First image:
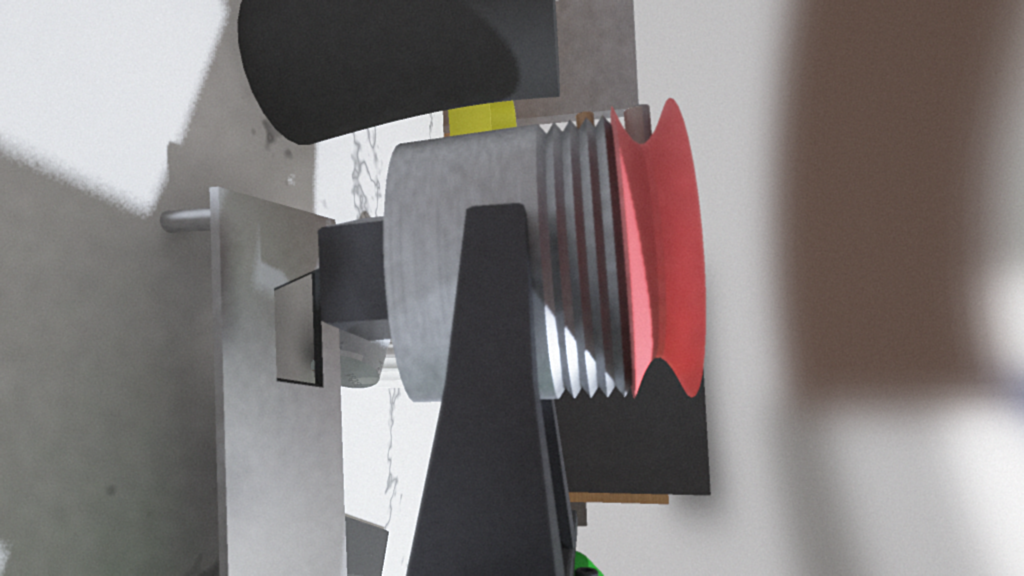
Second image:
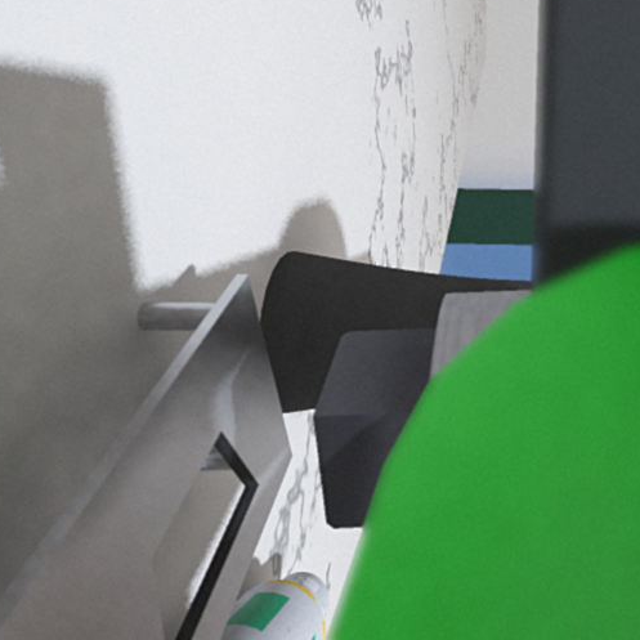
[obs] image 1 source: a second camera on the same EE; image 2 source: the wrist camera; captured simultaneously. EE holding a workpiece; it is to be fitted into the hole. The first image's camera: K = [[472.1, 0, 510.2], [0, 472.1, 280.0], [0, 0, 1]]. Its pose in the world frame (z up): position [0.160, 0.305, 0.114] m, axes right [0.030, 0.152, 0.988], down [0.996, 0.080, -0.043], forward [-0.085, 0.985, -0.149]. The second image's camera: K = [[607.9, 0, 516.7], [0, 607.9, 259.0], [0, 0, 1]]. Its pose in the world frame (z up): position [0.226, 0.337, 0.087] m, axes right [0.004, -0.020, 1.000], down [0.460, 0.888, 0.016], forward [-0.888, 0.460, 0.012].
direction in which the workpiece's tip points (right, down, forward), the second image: [-1.00, 0.04, -0.02]
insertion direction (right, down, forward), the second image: [-1.00, -0.02, -0.01]
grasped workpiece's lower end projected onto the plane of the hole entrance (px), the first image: (266, 281)
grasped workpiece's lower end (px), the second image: (337, 412)
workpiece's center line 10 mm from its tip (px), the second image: (398, 410)
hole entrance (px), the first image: (300, 330)
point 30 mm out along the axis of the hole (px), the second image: (398, 533)
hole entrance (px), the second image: (206, 531)

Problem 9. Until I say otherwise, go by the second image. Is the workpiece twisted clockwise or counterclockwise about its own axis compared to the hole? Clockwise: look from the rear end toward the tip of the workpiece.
clockwise
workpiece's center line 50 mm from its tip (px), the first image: (557, 259)
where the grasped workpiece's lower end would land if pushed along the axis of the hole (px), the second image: (221, 411)
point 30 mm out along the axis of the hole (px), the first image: (409, 327)

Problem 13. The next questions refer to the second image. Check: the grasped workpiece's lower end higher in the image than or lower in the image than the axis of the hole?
higher
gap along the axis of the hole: 19.0 mm
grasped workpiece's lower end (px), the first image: (341, 277)
